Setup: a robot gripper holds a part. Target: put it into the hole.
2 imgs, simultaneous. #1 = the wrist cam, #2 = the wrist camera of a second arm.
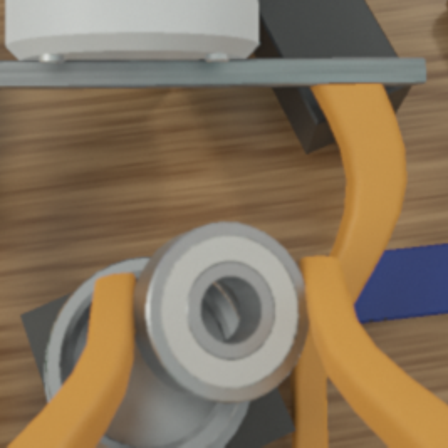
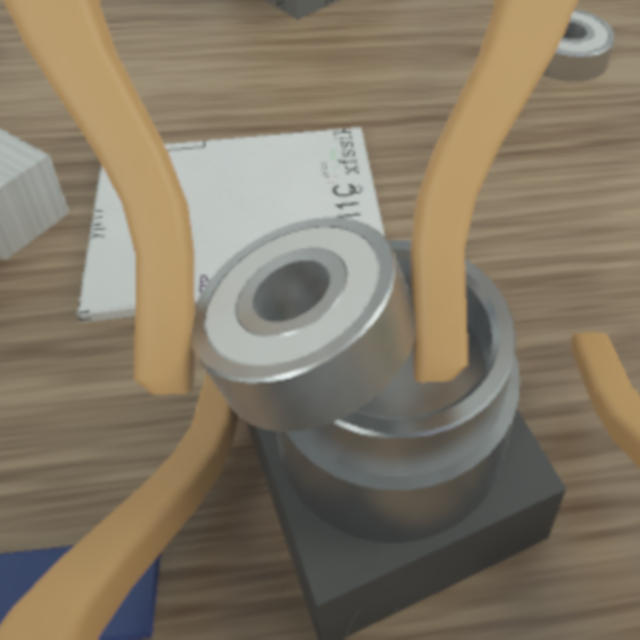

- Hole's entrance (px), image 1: [146, 358]
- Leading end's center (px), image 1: [211, 311]
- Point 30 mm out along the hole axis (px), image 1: [136, 339]
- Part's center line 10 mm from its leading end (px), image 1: [230, 309]
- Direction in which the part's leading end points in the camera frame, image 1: [-0.34, 0.30, 0.89]
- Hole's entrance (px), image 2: [398, 326]
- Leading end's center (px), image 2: [318, 340]
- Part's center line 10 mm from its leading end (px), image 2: [292, 292]
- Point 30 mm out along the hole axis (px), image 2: [404, 188]
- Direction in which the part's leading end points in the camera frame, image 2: [0.28, 0.78, 0.56]
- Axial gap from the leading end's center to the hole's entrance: 6.5 mm
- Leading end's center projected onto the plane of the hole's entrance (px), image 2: [319, 366]
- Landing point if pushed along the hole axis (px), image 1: [210, 316]
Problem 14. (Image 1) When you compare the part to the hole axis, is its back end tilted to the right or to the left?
Right
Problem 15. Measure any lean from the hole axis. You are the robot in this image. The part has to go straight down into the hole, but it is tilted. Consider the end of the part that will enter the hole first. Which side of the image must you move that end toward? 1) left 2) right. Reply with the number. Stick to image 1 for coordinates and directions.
2
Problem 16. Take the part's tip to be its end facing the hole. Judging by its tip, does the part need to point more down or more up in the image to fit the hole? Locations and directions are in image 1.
down
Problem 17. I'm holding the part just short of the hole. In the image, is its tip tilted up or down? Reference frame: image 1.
Up
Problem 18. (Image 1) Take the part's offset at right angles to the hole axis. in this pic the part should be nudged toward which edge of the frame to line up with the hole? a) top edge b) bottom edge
b
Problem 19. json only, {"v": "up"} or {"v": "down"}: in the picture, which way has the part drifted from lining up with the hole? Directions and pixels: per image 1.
{"v": "up"}
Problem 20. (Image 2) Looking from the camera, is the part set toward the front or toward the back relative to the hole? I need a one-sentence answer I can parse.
It is set toward the front.
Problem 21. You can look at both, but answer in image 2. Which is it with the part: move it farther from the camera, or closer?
Move it farther from the camera, 7.0 mm.
